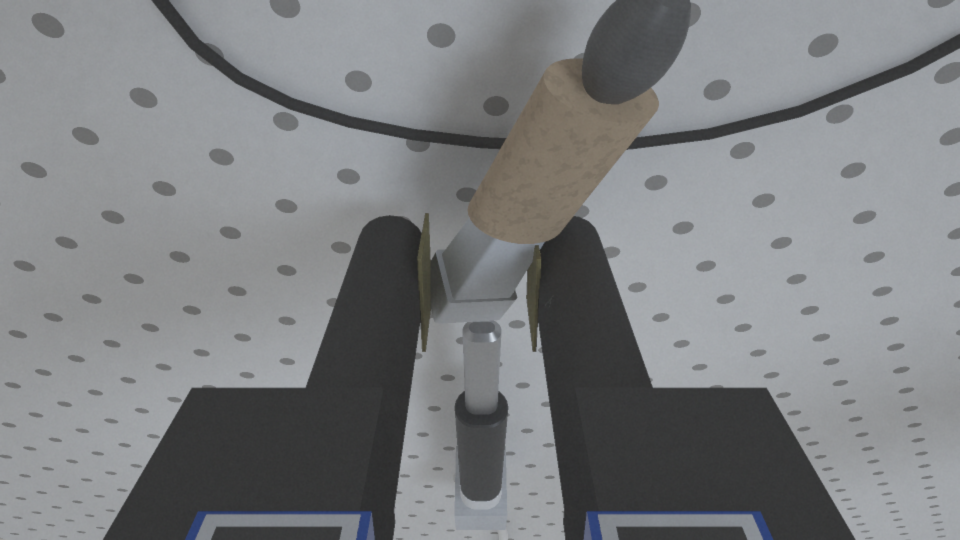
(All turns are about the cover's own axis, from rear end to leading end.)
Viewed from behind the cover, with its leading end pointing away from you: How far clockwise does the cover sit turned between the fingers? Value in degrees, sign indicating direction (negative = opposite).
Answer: -14.6
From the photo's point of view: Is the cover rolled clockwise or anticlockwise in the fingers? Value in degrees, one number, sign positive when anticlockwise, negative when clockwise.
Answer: +14.6
